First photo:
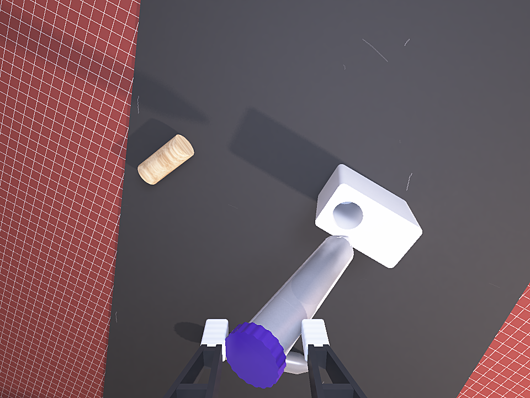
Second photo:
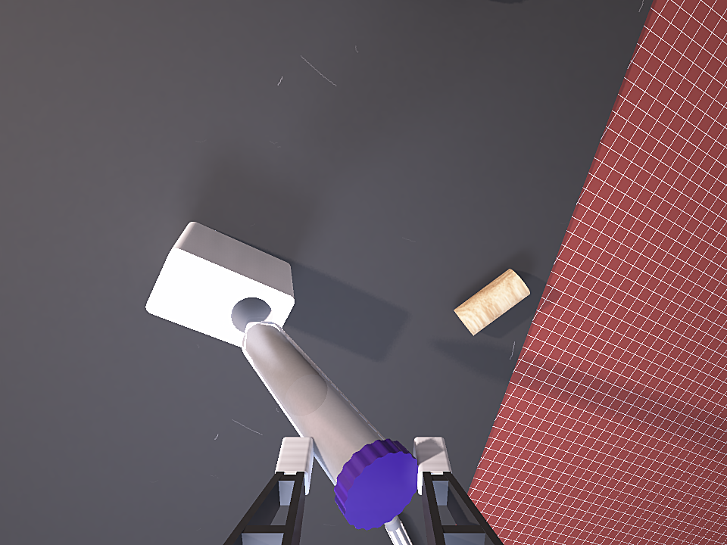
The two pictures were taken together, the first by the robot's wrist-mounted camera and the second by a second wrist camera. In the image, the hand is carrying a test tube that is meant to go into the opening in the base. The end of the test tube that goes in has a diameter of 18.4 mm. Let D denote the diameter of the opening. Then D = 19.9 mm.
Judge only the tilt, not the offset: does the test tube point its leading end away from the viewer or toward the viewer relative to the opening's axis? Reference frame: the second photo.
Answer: away
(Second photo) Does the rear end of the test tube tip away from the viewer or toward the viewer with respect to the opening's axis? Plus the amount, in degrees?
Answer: toward, 3.3 degrees
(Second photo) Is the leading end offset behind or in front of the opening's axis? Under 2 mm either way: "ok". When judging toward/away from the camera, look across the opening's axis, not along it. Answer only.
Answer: in front
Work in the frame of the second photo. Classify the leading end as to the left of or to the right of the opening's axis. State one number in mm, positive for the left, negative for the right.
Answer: -0.1
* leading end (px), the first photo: (346, 239)
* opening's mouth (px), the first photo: (347, 215)
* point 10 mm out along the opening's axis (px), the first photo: (348, 221)
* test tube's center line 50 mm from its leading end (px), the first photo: (314, 279)
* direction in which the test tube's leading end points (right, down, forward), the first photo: [0.50, -0.30, 0.81]
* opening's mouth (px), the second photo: (252, 316)
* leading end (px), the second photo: (251, 326)
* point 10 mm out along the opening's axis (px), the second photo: (251, 324)
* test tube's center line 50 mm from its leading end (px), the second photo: (295, 380)
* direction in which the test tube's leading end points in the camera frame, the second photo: [-0.50, -0.29, 0.81]
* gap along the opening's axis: 23.5 mm
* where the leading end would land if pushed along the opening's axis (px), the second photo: (253, 305)
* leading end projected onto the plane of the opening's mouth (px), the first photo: (345, 223)
